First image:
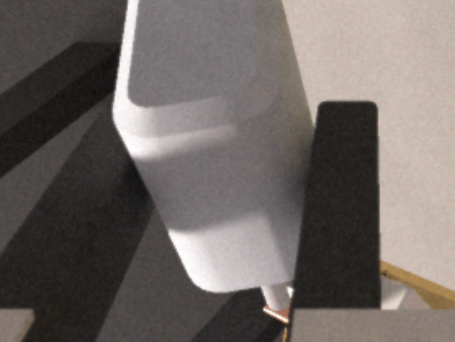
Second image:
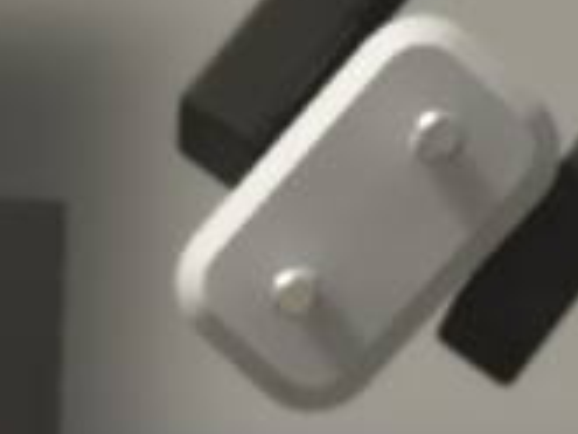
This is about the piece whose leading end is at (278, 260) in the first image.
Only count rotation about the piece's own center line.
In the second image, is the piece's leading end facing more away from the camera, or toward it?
toward
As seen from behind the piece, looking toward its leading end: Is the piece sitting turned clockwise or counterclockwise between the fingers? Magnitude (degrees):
counterclockwise, 6°
